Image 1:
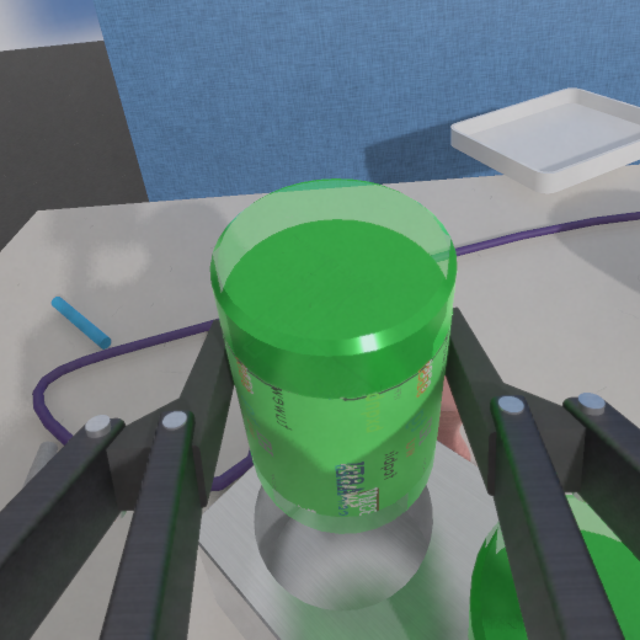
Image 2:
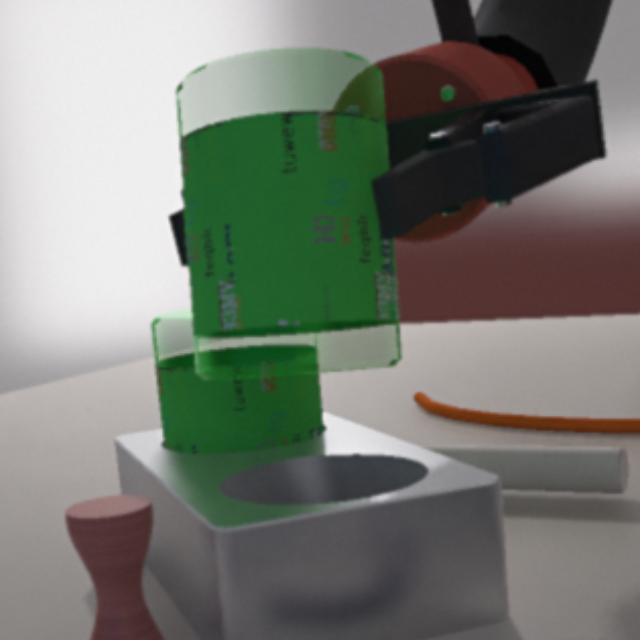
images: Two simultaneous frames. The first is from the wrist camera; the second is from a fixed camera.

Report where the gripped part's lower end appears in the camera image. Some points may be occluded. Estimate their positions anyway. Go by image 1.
[342, 435]

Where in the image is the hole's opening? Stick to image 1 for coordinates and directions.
[342, 506]

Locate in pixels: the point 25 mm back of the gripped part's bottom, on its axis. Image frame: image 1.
[339, 386]

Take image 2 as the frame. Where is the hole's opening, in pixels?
[323, 477]

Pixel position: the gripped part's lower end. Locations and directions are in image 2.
[299, 373]

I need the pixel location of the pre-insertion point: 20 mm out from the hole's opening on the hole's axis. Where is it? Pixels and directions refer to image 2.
[317, 404]

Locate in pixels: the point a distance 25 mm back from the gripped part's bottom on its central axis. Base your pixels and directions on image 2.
[292, 278]

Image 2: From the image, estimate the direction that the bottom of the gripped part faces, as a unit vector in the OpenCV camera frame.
[0.07, 1.00, 0.03]

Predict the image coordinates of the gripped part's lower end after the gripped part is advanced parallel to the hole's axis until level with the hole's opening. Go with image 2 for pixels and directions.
[309, 479]

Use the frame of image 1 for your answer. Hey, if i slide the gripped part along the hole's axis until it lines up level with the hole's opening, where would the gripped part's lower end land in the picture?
[349, 495]

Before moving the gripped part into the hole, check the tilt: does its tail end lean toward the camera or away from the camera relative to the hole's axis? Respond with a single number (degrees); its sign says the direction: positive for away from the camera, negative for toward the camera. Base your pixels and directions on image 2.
8

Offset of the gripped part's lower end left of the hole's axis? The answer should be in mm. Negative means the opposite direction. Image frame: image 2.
4.0

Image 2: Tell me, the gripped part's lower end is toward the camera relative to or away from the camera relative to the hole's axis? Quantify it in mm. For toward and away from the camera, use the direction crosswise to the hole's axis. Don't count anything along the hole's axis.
1.8 mm toward

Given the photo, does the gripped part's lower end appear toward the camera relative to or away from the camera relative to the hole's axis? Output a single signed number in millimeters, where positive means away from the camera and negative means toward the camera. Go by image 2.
-1.8

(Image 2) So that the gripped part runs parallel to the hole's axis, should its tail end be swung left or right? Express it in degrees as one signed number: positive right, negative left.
-1

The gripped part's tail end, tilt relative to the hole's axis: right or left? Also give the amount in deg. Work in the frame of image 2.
1 degree right
